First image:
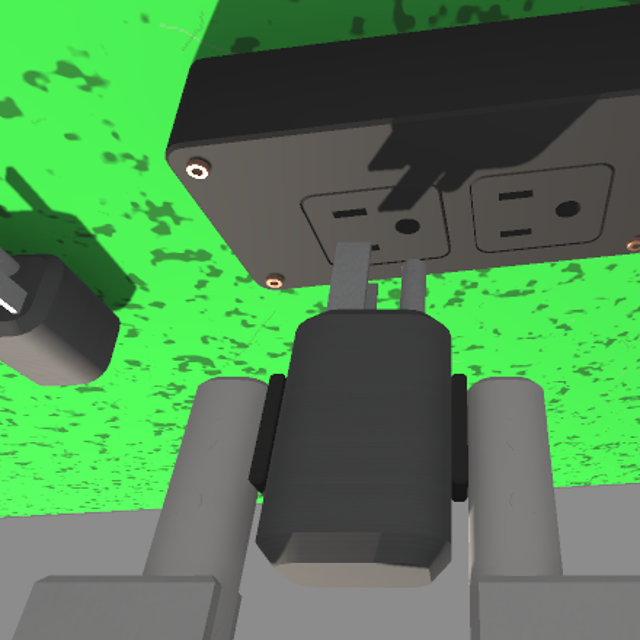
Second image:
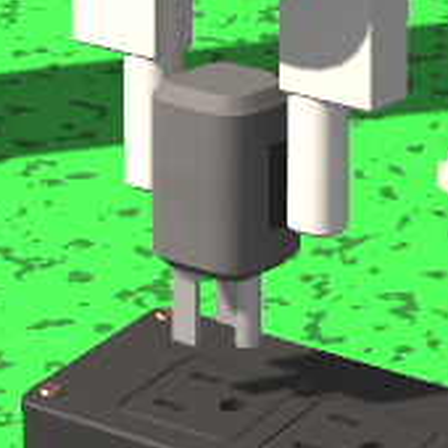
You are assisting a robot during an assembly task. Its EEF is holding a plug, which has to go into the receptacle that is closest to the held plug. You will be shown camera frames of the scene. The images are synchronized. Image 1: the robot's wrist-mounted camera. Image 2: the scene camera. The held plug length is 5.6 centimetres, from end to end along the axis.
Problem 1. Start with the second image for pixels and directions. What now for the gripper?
Swing the plug's tail end 6° to the near side, pivoting on its leading end. Twist it 6° counterclockwise, as seen from its tail end. Shift the plug 4 mm left and 2 mm to the near side. Then slide it straight in.
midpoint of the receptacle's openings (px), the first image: (380, 229)
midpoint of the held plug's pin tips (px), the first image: (385, 264)
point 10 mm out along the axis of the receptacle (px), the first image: (380, 268)
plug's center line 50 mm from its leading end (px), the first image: (360, 533)
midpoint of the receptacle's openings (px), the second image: (208, 397)
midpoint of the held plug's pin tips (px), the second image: (226, 339)
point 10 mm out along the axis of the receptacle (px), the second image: (207, 354)
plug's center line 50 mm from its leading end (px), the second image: (227, 106)
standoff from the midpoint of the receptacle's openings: 12 mm
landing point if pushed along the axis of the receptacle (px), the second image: (226, 391)
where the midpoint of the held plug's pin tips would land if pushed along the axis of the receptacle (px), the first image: (385, 217)
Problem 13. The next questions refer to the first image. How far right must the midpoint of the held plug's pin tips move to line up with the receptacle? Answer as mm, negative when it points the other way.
-1
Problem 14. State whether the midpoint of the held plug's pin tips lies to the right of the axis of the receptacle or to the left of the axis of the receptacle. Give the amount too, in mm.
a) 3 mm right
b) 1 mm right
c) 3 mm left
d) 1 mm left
b
